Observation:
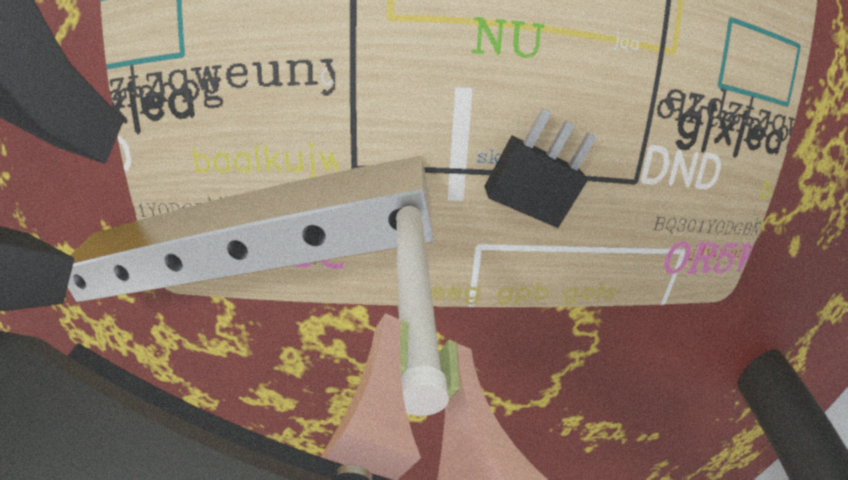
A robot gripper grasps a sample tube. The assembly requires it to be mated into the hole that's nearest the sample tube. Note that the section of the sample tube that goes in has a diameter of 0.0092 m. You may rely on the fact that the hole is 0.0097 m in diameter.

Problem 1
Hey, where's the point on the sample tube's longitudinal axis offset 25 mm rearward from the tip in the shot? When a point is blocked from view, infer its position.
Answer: (411, 253)

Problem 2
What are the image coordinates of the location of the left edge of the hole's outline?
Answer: (387, 219)

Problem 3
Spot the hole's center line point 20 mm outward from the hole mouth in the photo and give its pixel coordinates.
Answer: (399, 248)

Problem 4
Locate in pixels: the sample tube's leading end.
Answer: (409, 216)

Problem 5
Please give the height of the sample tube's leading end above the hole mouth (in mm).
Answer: 1.3 mm

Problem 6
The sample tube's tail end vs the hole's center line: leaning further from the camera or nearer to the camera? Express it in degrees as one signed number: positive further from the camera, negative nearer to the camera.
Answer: 1.1

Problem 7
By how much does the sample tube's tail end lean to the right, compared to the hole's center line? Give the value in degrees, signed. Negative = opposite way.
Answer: 2.7

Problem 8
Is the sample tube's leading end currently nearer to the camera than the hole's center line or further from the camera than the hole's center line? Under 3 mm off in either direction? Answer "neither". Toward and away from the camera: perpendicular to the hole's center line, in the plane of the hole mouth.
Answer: neither

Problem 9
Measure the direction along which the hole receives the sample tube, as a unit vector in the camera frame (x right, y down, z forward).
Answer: [-0.02, -0.51, 0.86]

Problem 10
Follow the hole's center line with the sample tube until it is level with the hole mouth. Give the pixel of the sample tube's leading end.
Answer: (409, 214)

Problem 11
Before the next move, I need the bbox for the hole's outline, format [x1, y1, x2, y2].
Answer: [387, 208, 414, 231]

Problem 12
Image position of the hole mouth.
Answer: (400, 219)
